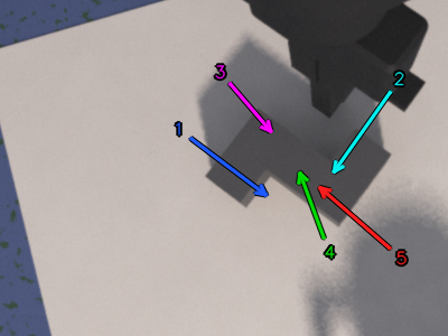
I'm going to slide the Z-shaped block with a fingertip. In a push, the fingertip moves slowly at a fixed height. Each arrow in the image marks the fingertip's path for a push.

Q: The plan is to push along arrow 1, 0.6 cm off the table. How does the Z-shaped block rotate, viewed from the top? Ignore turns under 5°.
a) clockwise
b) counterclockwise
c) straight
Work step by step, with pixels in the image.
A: The push goes from (191, 138) to (265, 194).
In the image, it goes mostly right.
The center of mass is at (299, 169).
The push's line passes below the center of mass.
Pushing right, below the center of mass, turns it counterclockwise.
Answer: b
